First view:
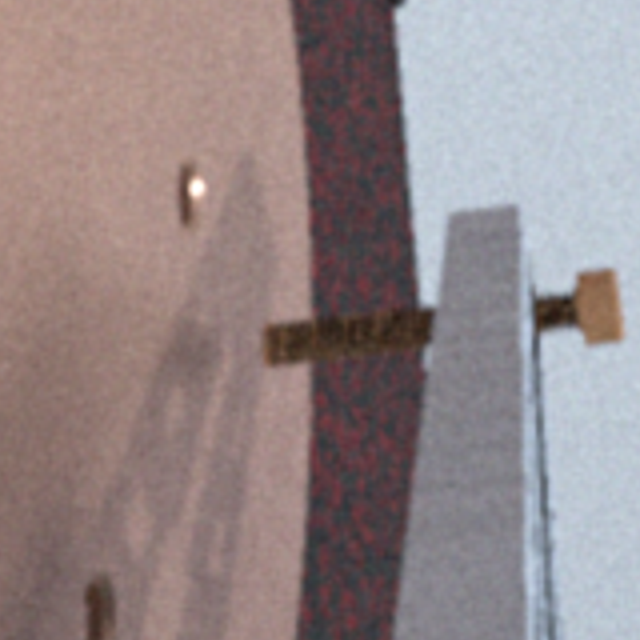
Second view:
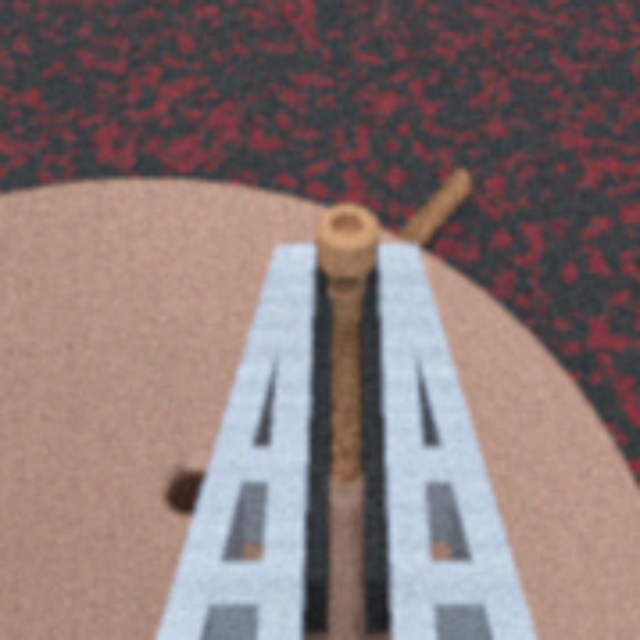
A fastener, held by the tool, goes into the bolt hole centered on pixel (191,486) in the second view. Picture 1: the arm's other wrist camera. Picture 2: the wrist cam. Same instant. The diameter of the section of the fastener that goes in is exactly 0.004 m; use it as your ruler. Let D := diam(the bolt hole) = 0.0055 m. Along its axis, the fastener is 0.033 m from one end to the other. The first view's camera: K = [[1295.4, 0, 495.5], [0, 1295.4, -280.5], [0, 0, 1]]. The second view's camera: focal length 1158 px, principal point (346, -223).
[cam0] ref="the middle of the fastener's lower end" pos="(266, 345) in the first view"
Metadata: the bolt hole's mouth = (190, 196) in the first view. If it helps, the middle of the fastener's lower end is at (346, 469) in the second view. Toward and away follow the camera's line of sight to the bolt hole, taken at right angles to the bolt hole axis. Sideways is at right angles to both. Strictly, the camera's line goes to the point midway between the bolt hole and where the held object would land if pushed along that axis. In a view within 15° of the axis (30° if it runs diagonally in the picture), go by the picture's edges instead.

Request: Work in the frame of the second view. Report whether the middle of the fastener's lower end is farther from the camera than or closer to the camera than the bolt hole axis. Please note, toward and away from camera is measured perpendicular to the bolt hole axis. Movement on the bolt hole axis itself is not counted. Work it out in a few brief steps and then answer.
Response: The second view: tip at (346, 469), bolt hole at (191, 486)
The first view: tip at (266, 345), bolt hole at (190, 196)
Let g be the gap along the axis, d the offset away from the second view's camera, and s the offset to the right in the second view
s ≈ 16.9 mm
In the second view it looks -0.8 mm out along the axis: 0.63 g + 0.78 d - 0.07 s = -0.8
In the first view it looks 6.3 mm out along the axis: 0.95 g + 0.22 d + 0.21 s = 6.3
Solving: g = 3.4 mm, d = -2.3 mm
So: closer
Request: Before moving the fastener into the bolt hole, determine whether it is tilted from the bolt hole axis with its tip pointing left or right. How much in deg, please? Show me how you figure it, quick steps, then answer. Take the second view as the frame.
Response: Tip at (346, 469)
30 mm back along its center line: (346, 245)
If it were straight, that would be at (346, 246)
The difference has a component of 0.1 px right
At about 10.09 px/mm, that's 0.1 / 10.09 = 0.0 mm
Its tail end leans asin(0.0 / 30) = 0° that way
So: 0°
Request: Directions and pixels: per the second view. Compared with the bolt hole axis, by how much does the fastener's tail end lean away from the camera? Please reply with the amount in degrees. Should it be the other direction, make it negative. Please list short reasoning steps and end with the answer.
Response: Tip at (346, 469)
30 mm back along its center line: (346, 245)
If it were straight, that would be at (346, 246)
The difference has a component of 0.6 px farther from the camera
At about 7.39 px/mm, that's 0.6 / 7.39 = 0.1 mm
Its tail end leans asin(0.1 / 30) = 0° that way
So: 0
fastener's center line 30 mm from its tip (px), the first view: (592, 307)
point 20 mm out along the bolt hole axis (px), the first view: (415, 168)
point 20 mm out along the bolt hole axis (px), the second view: (182, 345)
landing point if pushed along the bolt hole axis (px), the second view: (346, 492)
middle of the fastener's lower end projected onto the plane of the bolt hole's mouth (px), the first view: (230, 350)
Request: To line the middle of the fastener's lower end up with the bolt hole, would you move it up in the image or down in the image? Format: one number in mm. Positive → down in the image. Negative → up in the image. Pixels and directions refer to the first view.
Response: -13.1
